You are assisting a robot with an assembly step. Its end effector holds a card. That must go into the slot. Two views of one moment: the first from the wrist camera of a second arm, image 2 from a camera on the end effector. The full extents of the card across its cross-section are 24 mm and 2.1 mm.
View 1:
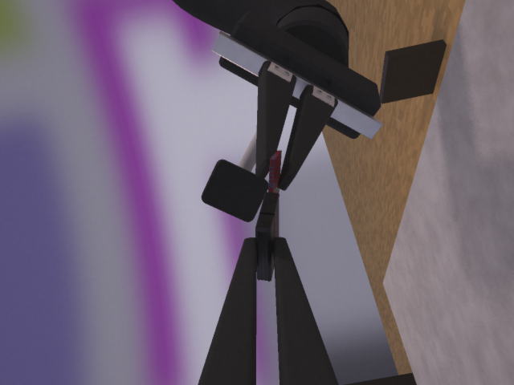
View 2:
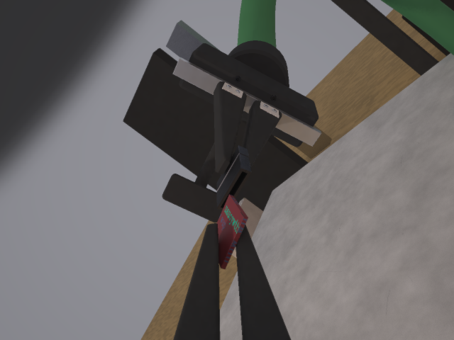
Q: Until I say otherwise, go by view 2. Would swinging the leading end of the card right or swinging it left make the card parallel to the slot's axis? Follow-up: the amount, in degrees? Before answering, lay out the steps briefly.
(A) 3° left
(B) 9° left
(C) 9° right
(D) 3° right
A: Leading end at (221, 216)
30 mm back along its center line: (233, 241)
If it were straight, that would be at (222, 263)
The difference has a component of 11.8 px right
At about 2.39 px/mm, that's 11.8 / 2.39 = 4.9 mm
Its rear end leans asin(4.9 / 30) = 9° that way, so its leading end points left
Answer: C

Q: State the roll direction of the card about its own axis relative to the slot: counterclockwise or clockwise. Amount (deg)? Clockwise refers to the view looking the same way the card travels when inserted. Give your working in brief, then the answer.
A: Across its leading end, its midline runs from (212, 238) to (231, 195)
Matched to the slot, that would run from (212, 238) to (231, 195)
So it's rolled about 0°
Answer: 0°

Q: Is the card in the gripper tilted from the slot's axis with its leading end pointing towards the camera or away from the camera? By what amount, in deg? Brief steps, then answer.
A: Leading end at (221, 216)
30 mm back along its center line: (233, 241)
If it were straight, that would be at (222, 263)
The difference has a component of 17.4 px towards the camera
At about 1.72 px/mm, that's 17.4 / 1.72 = 10.1 mm
Its rear end leans asin(10.1 / 30) = 20° that way, so its leading end points away from the camera
Answer: Away, 20°

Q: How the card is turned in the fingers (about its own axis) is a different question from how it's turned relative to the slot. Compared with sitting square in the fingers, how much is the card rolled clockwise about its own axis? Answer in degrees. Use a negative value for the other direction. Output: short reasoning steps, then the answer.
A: Across its leading end, its midline runs from (212, 238) to (231, 195)
Square in the fingers, that would run from (222, 239) to (220, 193)
So it's rolled about 26° clockwise
Answer: +26

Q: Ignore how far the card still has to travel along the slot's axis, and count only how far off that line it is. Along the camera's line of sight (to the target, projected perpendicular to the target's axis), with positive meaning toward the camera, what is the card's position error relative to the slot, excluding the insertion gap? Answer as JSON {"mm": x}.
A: {"mm": -7.7}

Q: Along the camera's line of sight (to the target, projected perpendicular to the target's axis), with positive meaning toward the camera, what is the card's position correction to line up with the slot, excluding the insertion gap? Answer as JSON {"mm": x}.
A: {"mm": 7.7}

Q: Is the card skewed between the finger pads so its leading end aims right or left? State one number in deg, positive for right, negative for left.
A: -9

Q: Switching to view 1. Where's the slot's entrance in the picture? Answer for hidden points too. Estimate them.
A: (272, 218)

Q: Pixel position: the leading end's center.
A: (270, 185)

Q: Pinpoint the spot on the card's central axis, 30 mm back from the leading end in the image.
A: (278, 173)

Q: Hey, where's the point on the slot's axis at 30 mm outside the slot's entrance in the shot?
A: (281, 181)

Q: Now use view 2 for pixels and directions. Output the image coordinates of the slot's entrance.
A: (233, 190)

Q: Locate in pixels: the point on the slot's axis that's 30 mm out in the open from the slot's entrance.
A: (236, 231)

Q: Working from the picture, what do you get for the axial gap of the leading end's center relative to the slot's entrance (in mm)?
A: 10.6 mm

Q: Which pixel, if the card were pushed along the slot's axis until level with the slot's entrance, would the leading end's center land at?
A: (221, 203)

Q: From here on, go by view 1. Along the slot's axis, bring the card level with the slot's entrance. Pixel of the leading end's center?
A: (267, 199)
